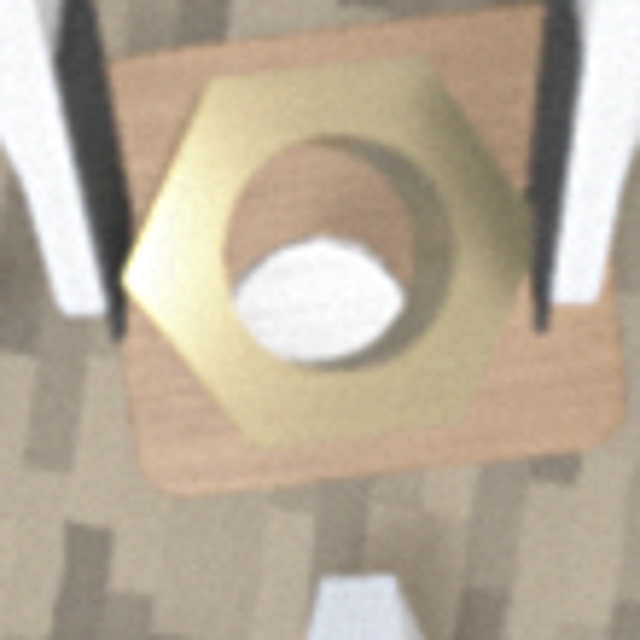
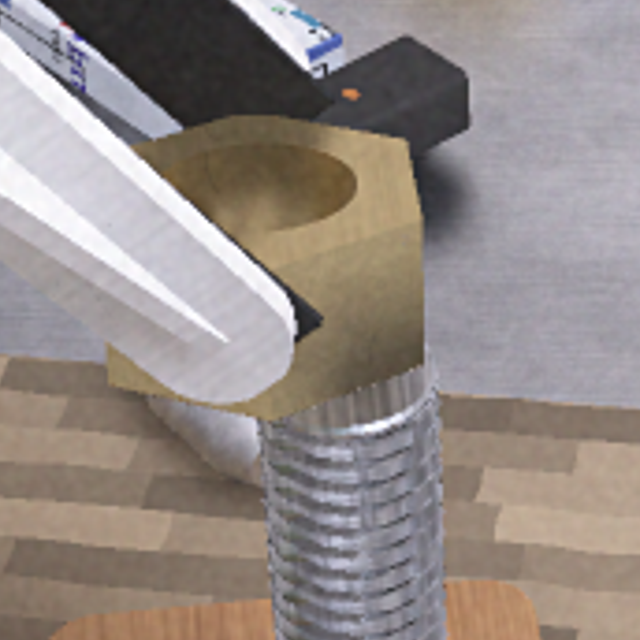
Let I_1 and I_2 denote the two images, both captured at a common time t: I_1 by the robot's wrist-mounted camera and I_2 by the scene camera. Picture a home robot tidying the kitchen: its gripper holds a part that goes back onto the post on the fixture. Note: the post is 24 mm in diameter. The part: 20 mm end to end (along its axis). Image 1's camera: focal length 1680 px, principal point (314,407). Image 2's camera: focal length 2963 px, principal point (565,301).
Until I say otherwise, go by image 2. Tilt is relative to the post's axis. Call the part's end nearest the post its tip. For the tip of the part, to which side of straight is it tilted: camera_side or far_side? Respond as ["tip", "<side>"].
["tip", "camera_side"]
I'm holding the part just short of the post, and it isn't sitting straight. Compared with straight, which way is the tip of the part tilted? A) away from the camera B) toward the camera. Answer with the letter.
B
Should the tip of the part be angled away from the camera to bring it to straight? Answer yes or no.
yes
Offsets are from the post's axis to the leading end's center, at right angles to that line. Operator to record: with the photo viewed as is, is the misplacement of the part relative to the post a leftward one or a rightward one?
Leftward
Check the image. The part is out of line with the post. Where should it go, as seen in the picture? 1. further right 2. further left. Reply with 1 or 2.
1
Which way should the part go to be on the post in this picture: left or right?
right
